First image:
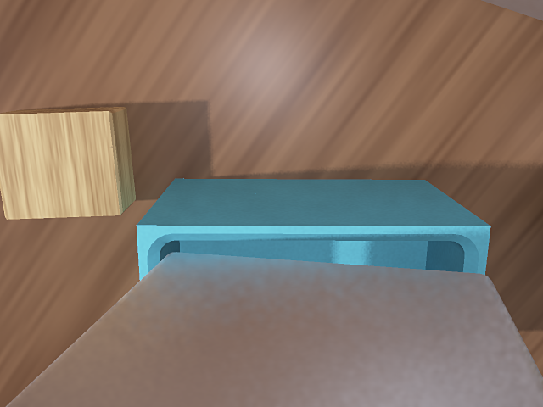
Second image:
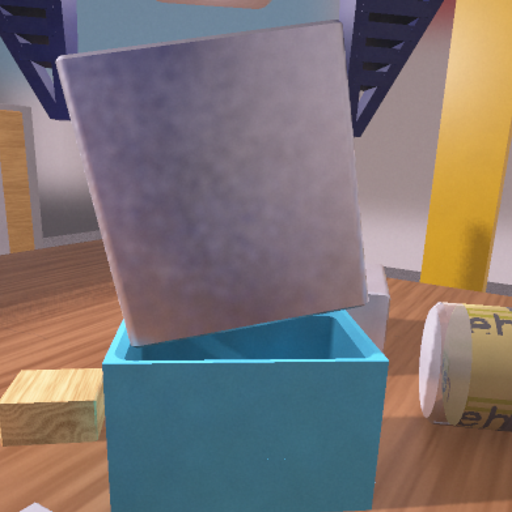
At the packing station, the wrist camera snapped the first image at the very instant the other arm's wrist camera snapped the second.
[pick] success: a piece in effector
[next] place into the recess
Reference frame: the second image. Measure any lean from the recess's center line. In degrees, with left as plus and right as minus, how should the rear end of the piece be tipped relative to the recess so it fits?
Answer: -11.1°
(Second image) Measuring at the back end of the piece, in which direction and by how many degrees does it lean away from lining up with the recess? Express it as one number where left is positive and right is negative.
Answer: +11.1°
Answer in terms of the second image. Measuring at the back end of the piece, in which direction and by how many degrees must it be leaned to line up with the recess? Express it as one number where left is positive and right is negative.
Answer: -11.1°
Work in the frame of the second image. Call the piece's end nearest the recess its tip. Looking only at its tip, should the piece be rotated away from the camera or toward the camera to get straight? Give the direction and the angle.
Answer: Toward the camera, 1.9°
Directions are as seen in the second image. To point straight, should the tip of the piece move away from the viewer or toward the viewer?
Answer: toward
